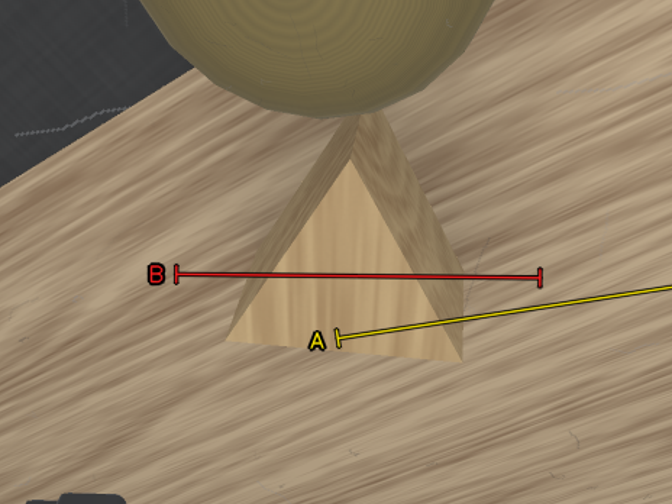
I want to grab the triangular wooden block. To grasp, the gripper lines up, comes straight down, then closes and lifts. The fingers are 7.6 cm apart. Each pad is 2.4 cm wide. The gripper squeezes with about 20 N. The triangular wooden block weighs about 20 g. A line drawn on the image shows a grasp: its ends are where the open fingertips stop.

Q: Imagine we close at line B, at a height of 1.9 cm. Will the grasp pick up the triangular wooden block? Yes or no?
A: Yes
